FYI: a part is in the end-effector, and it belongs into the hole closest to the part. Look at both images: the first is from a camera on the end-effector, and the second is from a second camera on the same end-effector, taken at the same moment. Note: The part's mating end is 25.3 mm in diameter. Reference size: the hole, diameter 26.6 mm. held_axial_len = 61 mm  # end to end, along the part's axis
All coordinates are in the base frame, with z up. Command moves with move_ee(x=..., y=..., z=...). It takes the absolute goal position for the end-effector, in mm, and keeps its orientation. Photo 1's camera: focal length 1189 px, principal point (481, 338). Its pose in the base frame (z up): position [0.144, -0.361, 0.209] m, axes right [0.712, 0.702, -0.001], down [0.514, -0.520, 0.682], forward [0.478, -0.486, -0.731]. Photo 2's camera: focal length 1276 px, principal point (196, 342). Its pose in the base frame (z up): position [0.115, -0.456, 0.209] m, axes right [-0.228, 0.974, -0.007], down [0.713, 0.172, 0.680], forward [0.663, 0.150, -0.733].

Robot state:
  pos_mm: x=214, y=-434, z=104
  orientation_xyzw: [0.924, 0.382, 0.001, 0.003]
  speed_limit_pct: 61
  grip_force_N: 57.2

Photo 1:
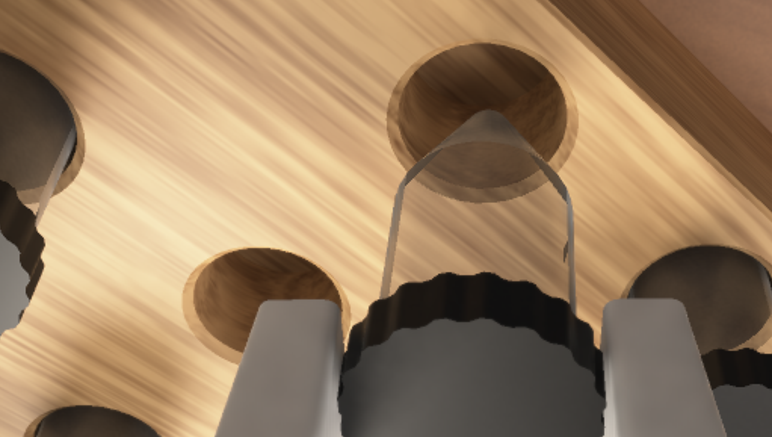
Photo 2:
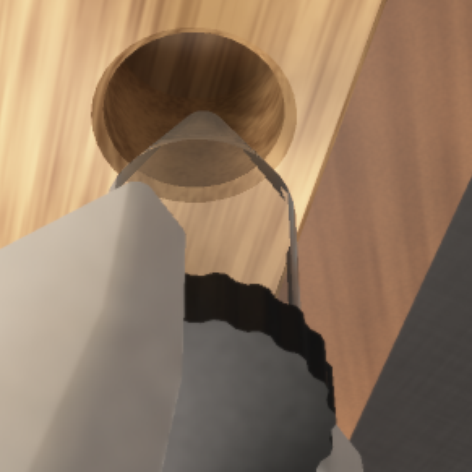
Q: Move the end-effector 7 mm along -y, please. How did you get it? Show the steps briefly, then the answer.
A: Now at x=214, y=-434, z=104
Move by x=0, y=-7, z=0
x: 214 + 0 = 214
y: -434 - 7 = -441
z: 104 + 0 = 104
Answer: move_ee(x=214, y=-441, z=104)
